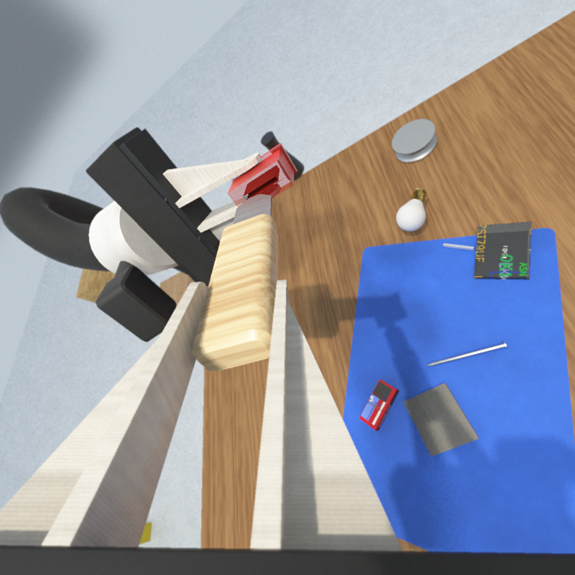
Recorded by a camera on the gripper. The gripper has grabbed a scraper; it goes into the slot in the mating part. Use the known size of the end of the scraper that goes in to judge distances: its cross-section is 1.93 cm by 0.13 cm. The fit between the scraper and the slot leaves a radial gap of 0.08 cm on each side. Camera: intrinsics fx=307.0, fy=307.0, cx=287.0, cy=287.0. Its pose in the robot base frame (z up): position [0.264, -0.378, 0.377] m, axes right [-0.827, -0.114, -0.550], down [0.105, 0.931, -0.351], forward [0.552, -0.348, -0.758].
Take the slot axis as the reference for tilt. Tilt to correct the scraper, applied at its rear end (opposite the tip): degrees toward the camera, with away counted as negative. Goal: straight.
2°
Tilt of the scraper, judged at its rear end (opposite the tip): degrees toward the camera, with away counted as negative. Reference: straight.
-2°
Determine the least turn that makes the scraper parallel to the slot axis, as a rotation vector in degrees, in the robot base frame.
[3, 1, 0]
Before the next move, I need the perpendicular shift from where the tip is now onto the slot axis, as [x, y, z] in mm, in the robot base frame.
[-3.6, -1.9, 0.6]
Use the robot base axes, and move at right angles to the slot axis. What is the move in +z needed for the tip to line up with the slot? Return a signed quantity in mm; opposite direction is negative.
+1
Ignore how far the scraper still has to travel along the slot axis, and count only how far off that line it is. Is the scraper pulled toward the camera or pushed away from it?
pushed
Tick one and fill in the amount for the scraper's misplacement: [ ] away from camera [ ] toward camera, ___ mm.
Away from camera, 4 mm
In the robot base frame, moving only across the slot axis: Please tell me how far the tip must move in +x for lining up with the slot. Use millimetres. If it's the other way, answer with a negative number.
-4
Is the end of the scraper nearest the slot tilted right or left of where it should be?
left
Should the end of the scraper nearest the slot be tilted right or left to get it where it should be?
right
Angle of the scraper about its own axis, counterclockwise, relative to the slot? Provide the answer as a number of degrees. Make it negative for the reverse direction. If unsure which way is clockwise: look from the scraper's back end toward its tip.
-11
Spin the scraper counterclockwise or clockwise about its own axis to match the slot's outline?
Counterclockwise
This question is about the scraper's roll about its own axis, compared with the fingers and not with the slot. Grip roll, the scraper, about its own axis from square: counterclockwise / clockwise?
Counterclockwise
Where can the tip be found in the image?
(254, 196)
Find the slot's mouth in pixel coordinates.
(260, 189)
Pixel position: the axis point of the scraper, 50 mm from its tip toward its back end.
(248, 248)
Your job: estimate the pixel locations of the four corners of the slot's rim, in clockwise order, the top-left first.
(242, 197), (275, 176), (278, 181), (246, 201)
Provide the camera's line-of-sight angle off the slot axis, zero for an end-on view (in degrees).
20 degrees
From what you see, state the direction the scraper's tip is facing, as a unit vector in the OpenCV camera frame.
[-0.02, -0.65, 0.76]
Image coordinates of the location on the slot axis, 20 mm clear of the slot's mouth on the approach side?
(257, 204)
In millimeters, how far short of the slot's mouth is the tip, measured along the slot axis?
3 mm
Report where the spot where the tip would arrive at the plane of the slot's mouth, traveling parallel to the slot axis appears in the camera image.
(255, 194)
